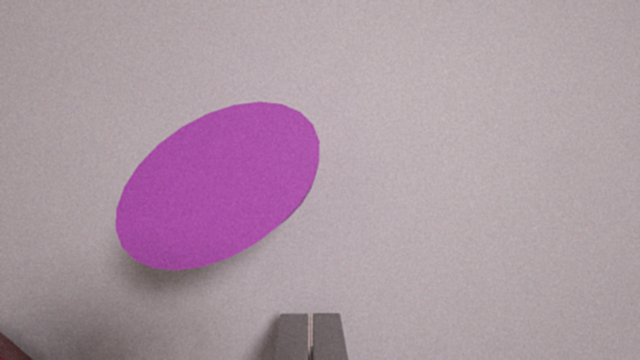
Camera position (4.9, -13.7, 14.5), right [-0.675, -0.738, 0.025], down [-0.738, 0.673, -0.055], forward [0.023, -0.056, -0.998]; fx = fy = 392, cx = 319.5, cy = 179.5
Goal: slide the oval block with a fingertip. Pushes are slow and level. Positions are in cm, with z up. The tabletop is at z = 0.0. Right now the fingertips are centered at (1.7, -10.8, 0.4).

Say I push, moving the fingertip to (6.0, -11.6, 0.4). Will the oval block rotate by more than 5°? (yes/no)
yes

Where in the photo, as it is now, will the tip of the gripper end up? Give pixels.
(243, 219)

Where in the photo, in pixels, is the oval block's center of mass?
(235, 187)
